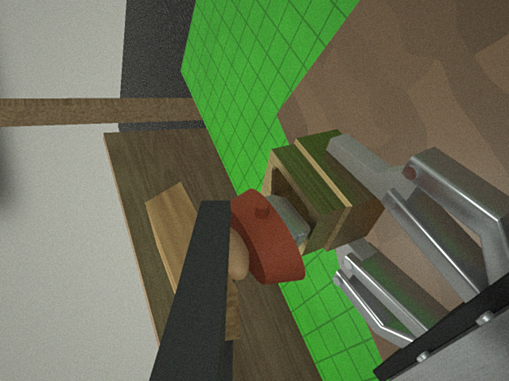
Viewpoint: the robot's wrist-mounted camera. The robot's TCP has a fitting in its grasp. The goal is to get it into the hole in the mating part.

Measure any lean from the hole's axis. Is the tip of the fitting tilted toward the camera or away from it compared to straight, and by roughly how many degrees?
Toward the camera, 4°
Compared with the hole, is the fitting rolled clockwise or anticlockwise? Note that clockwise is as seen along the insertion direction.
anticlockwise
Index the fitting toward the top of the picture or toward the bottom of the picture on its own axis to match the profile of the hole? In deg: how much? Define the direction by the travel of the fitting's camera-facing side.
down, 10°
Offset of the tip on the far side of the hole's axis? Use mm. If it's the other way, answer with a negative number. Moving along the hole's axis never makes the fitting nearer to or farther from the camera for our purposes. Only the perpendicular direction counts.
-5.0
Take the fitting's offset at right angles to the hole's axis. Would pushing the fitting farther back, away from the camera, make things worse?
No
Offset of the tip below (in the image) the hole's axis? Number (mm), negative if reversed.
8.3
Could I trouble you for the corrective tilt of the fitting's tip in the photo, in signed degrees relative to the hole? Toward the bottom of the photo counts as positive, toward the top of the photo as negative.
+2°
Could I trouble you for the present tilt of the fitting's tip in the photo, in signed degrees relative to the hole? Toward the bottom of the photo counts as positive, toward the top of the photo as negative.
-2°
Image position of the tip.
[295, 222]
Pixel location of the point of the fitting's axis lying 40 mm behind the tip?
[195, 259]
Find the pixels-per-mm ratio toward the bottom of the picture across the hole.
2.5
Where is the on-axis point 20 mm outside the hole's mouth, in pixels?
[241, 216]
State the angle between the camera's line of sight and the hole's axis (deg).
62°
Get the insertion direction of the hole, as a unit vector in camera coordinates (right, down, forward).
[0.88, -0.24, 0.40]
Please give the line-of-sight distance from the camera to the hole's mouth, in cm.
13.8 cm
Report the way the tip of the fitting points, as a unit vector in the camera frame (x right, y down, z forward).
[0.90, -0.29, 0.34]
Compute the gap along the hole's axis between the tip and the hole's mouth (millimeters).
1.4 mm
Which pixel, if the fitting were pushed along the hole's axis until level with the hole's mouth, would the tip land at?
[298, 221]
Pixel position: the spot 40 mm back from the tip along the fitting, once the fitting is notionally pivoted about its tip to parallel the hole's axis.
[195, 255]
